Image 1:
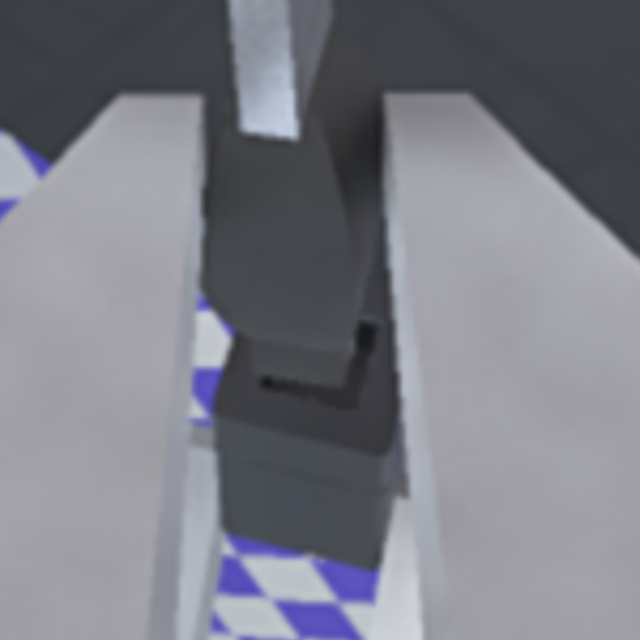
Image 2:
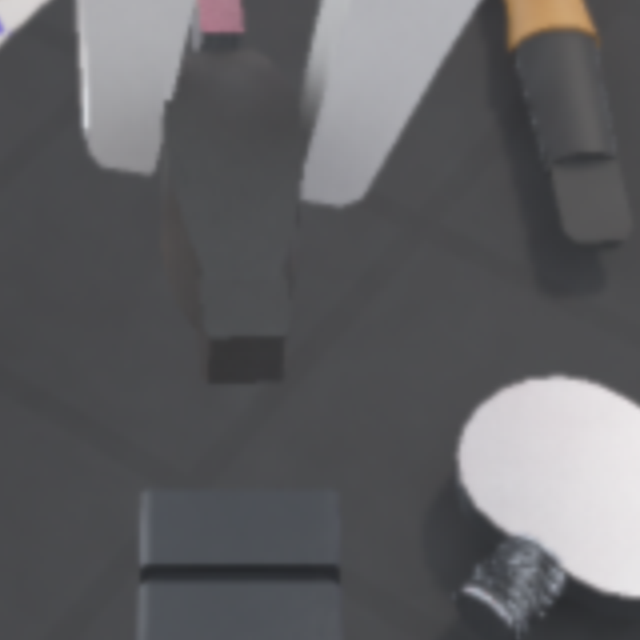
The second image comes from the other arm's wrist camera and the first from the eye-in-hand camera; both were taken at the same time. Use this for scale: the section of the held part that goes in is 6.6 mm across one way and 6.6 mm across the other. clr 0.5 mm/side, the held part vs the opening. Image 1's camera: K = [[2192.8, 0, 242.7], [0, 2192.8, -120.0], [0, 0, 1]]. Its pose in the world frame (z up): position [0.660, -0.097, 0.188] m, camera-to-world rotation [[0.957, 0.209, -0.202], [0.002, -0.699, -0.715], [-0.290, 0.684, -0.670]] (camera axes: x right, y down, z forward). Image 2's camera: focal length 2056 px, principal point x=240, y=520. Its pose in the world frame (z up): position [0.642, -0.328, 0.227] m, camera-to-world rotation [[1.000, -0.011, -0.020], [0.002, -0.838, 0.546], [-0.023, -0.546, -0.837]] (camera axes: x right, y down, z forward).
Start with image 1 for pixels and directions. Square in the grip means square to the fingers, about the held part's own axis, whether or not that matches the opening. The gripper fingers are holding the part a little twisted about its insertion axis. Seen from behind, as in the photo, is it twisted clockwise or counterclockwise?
Clockwise
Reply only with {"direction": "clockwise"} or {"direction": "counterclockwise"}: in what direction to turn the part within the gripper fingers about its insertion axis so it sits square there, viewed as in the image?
{"direction": "counterclockwise"}
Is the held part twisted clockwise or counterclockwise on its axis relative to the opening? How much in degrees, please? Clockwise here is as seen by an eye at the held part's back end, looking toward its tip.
counterclockwise, 2.3°
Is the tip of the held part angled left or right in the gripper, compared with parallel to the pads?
right
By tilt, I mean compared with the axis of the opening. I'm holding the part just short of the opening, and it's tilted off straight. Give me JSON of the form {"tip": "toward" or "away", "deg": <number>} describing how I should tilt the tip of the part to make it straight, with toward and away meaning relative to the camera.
{"tip": "away", "deg": 7.3}
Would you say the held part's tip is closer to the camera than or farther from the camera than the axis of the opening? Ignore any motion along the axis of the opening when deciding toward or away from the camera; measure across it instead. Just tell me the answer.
closer
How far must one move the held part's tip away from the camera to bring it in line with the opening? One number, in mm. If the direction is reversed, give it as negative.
5.6
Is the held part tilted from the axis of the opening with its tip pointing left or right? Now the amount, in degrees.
right, 2.2°
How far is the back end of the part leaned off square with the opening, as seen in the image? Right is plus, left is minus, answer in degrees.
-2.2°
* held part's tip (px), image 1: x=308, y=348
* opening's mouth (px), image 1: x=320, y=353
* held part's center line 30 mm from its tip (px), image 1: x=288, y=71
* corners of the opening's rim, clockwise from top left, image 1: x=286, y=300, x=379, y=322, x=356, y=408, x=261, y=385
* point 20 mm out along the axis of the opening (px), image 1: x=321, y=222
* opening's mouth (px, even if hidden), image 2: x=240, y=534
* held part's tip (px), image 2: x=246, y=360
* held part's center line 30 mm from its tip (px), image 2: x=220, y=79
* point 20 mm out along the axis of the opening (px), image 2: x=240, y=311
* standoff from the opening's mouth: 11.8 mm
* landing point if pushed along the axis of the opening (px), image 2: x=246, y=498
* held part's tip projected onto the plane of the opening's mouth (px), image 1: x=308, y=420
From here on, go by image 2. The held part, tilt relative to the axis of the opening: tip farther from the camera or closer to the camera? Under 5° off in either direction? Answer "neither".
closer
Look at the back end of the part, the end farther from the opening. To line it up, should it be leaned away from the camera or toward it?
Toward it
